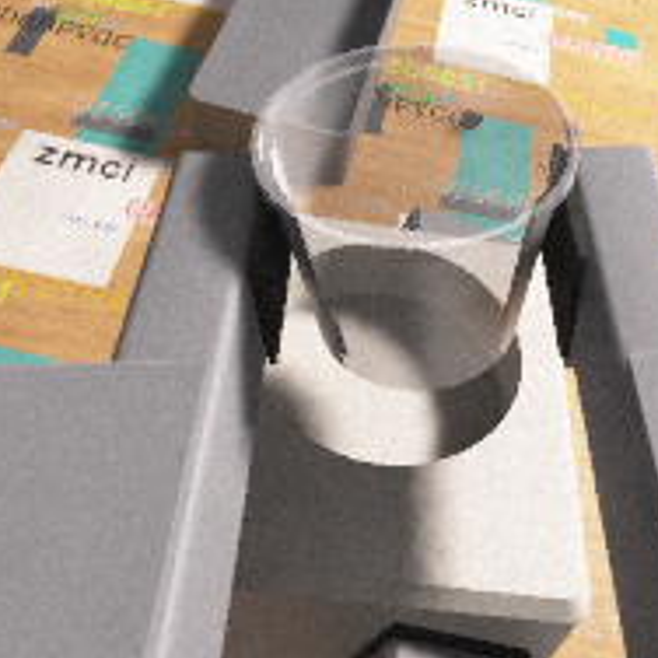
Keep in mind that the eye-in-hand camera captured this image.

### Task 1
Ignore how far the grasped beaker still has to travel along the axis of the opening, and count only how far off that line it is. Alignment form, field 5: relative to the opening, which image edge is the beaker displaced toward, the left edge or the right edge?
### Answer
Right edge

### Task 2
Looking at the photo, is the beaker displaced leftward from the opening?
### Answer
No

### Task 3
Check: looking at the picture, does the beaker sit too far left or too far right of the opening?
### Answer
Too far right

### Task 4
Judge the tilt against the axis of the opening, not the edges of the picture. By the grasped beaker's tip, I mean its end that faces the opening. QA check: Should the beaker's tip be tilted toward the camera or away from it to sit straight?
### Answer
The tip should be tilted 2° toward the camera.

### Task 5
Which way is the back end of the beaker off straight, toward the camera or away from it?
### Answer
Toward the camera, by 2°.

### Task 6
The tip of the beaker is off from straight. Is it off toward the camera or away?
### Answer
away

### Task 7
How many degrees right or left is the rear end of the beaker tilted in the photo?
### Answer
10° left.
